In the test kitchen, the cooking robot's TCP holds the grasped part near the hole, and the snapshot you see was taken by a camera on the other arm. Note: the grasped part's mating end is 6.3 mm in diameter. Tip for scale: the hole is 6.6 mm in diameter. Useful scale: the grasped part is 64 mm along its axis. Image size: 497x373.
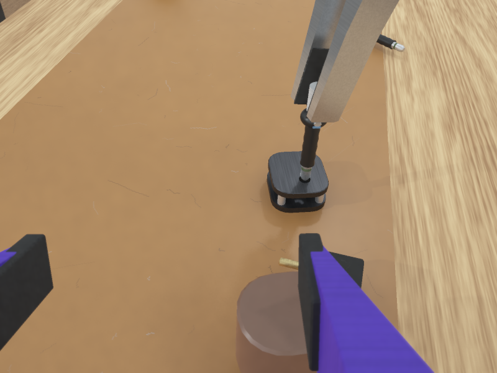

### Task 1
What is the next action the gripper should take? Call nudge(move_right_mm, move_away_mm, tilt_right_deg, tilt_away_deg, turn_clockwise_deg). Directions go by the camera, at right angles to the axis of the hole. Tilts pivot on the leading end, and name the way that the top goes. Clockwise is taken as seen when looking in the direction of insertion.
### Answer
nudge(0.0, 0.1, 0, 0, 0)
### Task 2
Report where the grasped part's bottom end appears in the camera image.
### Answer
[304, 178]
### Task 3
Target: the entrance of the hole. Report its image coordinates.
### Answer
[304, 179]
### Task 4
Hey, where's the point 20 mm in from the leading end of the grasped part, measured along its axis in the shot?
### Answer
[308, 152]
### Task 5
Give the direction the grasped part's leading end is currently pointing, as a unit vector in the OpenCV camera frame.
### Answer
[-0.03, 0.74, 0.68]
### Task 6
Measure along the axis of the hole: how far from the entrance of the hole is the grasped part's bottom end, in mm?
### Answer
0.6 mm
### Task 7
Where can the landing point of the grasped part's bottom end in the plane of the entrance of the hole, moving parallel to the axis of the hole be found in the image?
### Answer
[304, 179]
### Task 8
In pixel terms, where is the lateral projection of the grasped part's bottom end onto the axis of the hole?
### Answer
[304, 178]
